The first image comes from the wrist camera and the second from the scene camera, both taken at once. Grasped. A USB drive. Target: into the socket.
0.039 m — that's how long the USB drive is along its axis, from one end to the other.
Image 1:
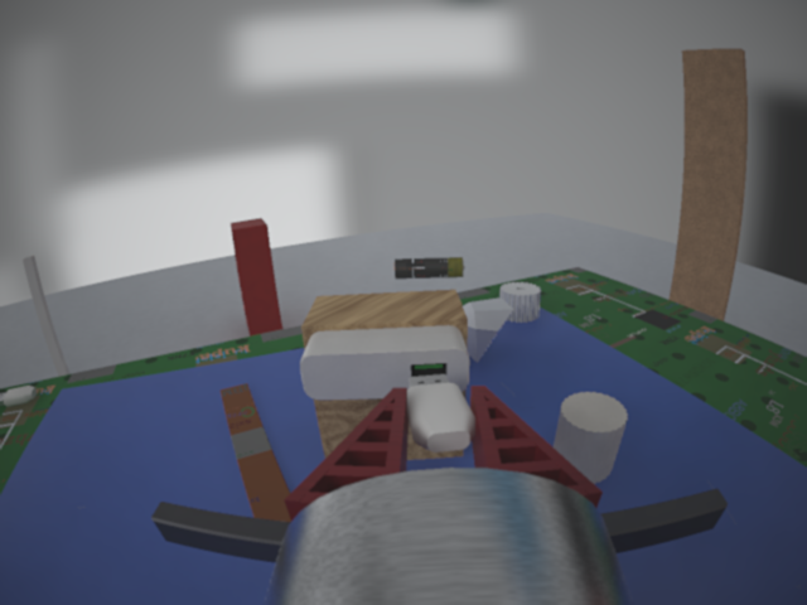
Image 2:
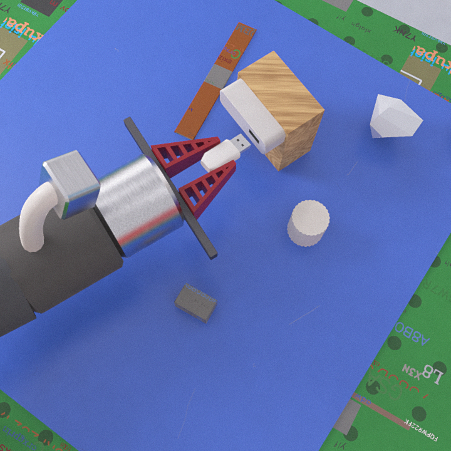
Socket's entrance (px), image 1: (429, 369)
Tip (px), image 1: (427, 381)
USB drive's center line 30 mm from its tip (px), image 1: (442, 424)
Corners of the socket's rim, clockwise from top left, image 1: (410, 364), (447, 362), (447, 375), (411, 377)
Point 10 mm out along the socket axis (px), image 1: (431, 385)
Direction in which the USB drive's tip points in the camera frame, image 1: [-0.08, -0.19, 0.98]
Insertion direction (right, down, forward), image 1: [-0.02, -0.36, 0.93]
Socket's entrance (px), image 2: (254, 136)
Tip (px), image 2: (245, 140)
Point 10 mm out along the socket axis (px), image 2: (243, 143)
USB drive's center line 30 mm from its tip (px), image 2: (214, 160)
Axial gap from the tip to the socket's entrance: 7.2 mm
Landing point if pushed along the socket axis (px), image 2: (253, 135)
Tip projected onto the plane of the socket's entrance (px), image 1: (425, 370)
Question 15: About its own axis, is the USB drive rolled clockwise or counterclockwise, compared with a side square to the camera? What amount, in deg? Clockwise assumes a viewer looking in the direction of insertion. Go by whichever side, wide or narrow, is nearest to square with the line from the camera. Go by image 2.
Hard to tell from this view: somewhere between 10.0° counterclockwise and 39.0° counterclockwise. A closer look or another angle would help.
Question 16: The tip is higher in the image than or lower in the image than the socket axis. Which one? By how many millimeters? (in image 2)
Higher, 0.9 mm
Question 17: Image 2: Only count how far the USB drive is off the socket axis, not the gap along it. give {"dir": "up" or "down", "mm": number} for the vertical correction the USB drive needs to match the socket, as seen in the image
{"dir": "down", "mm": 0.9}
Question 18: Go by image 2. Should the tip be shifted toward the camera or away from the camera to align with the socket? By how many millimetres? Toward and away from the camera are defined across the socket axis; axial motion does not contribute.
Toward, 0.6 mm
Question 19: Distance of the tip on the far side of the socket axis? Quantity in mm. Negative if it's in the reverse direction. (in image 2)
+0.6
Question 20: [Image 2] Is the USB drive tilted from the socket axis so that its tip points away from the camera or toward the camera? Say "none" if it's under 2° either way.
Away
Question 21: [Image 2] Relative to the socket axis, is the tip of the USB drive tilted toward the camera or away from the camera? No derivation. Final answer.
Away
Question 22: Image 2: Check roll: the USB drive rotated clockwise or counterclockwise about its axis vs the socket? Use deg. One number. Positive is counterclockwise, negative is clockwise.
0.0
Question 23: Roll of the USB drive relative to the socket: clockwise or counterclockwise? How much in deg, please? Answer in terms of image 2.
0.0°
